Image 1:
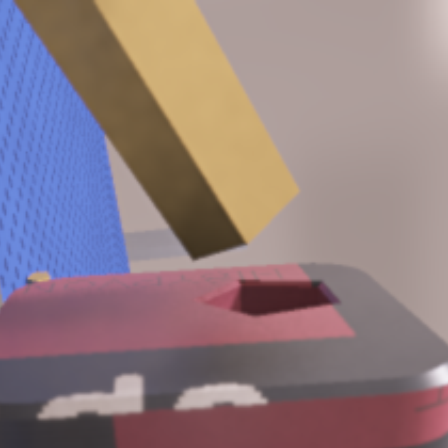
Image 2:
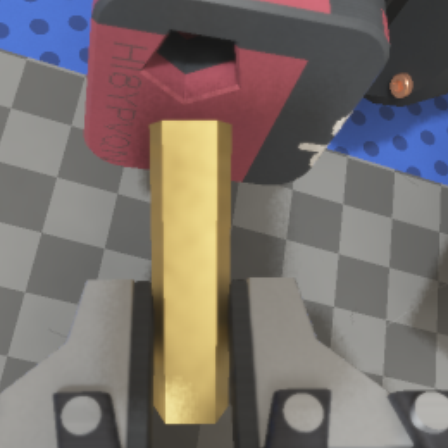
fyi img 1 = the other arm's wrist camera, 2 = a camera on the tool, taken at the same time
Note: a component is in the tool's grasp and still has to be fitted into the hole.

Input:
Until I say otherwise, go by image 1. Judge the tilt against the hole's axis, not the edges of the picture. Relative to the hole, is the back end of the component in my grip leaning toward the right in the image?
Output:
No
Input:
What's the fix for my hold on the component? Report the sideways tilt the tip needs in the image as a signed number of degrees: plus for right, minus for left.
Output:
-30.2°
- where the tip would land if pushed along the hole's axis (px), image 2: (191, 81)
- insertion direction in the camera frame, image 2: [0.03, -0.93, 0.36]
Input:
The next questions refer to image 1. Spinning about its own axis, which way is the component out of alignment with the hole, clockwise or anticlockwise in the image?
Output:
It's out anticlockwise.
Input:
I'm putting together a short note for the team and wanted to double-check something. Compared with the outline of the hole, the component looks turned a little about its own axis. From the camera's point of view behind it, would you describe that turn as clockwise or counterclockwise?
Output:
Counterclockwise
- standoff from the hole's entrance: 7 mm
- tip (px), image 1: (243, 219)
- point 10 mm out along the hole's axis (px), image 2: (192, 131)
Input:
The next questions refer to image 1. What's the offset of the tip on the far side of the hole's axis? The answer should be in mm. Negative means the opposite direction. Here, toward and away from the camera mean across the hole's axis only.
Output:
0
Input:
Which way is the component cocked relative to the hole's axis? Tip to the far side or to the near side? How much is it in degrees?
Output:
13.1 deg to the far side
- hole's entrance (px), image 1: (269, 295)
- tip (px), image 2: (190, 123)
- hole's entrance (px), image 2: (194, 69)
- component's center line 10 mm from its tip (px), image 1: (181, 119)
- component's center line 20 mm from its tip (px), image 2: (190, 270)
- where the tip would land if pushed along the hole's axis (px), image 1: (245, 297)
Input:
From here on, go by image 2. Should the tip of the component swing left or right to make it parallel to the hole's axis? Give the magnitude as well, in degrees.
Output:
1.8 deg right
